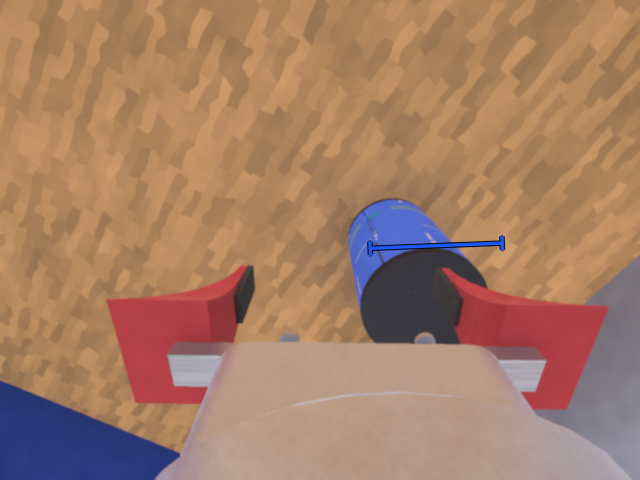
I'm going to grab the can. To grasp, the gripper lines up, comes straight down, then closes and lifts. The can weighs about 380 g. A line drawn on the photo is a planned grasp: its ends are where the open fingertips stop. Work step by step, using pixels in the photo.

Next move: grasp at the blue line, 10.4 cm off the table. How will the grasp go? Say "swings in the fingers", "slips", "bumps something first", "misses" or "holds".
Open fingertips: (370, 248) and (502, 243)
Way in: clear.
The fingers overlap it by 0.6 cm from their tips.
They meet a corner or a slope.
That's too steep for friction to hold.
Answer: slips
